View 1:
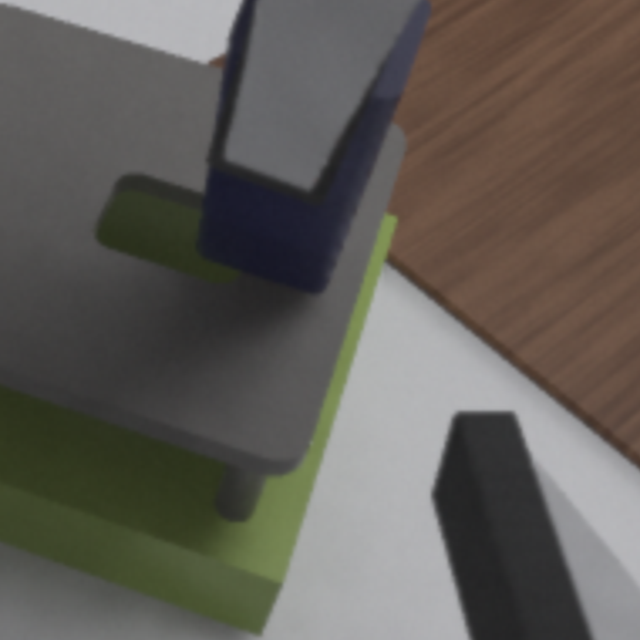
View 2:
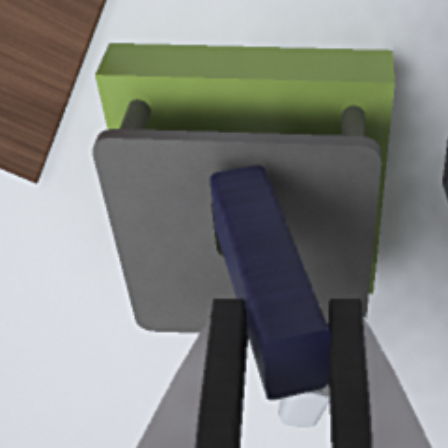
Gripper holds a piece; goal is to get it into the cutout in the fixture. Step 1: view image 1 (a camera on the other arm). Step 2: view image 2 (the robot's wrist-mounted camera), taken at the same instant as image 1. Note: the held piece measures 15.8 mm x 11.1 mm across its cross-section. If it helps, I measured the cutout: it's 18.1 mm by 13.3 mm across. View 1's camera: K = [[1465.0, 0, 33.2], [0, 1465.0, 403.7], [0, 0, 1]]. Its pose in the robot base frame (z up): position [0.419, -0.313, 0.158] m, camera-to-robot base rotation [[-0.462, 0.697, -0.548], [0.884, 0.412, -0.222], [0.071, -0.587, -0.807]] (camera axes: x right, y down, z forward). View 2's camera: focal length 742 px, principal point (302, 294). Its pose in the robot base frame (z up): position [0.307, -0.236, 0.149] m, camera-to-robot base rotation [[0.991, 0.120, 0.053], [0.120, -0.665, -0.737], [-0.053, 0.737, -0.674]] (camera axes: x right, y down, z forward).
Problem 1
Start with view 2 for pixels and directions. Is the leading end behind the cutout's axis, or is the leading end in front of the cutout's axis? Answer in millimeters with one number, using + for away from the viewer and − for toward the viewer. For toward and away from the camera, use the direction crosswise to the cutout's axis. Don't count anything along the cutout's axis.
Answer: -10.9

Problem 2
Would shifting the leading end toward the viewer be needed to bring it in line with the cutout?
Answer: no

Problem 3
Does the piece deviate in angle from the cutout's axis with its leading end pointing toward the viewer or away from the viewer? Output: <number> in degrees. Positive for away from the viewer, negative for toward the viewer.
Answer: 4.0

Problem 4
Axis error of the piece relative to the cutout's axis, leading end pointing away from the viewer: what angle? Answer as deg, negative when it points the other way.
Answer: 4.0

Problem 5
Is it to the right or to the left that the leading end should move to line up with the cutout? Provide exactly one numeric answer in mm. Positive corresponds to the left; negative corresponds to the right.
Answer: -2.0

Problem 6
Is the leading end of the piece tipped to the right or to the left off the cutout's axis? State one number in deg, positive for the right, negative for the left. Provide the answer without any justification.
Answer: -18.4

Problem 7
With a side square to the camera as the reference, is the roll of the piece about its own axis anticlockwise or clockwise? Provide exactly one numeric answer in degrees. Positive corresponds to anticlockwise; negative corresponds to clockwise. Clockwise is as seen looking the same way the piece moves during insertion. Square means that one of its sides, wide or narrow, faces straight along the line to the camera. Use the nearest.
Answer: -11.1
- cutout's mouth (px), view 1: (176, 226)
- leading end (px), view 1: (272, 235)
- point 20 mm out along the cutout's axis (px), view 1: (204, 99)
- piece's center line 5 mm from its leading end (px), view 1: (277, 216)
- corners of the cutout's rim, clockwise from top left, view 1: (122, 167), (264, 212), (234, 289), (86, 241)
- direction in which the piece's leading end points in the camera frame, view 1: [0.04, 0.31, 0.95]
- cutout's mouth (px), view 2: (244, 229)
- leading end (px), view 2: (239, 200)
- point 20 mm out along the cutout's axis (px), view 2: (234, 297)
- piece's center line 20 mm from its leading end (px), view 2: (263, 267)
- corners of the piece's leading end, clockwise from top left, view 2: (208, 173), (264, 163), (267, 224), (216, 234)
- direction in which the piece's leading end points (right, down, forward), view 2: [-0.27, -0.70, 0.66]
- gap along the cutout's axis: 3.5 mm
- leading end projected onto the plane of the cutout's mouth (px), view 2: (241, 189)
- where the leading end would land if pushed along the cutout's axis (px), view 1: (266, 255)

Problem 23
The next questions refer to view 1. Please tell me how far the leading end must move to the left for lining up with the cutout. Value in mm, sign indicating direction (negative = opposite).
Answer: 11.0

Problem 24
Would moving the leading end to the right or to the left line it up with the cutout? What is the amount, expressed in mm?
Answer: 11.0 mm left
